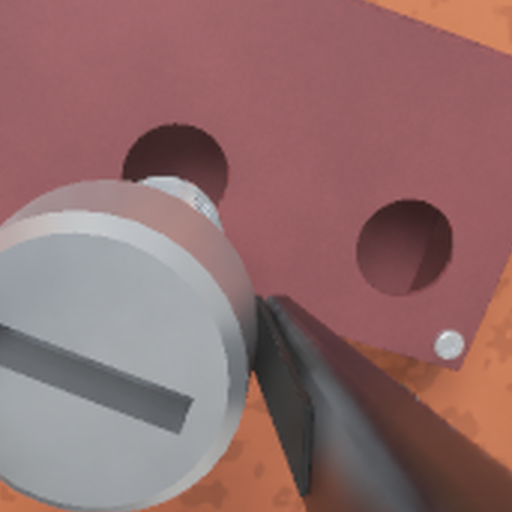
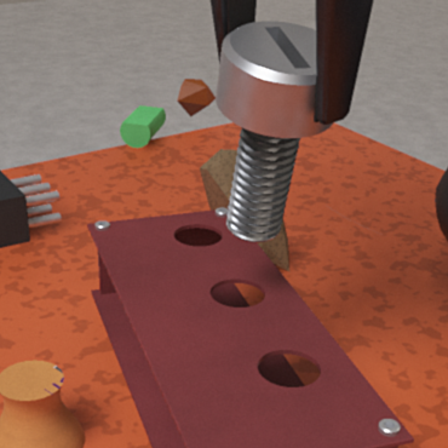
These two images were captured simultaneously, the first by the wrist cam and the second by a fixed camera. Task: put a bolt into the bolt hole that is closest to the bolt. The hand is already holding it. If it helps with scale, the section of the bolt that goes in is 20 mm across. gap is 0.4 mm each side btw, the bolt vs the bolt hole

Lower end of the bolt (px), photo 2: [253, 226]
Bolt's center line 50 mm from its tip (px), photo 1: [108, 329]
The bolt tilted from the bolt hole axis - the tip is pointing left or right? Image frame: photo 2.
Left
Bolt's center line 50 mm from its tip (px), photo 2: [277, 97]
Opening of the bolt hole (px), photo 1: [175, 176]
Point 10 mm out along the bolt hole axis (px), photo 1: [179, 189]
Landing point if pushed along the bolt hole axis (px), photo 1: [157, 187]
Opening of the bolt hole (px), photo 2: [237, 293]
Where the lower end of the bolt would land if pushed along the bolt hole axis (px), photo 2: [248, 295]
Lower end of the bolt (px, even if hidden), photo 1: [166, 232]
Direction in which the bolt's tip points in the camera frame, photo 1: [0.19, -0.25, 0.95]
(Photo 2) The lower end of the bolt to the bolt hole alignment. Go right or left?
Left
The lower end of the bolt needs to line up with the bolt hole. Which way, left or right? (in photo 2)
Left
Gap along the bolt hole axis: 28.4 mm
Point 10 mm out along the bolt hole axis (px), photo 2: [239, 269]
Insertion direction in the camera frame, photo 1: [-0.02, -0.30, 0.95]
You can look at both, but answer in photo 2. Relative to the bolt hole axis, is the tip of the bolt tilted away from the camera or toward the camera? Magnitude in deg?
Away, 11 degrees
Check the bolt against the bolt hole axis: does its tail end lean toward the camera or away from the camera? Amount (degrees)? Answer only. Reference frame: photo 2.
Toward, 11 degrees
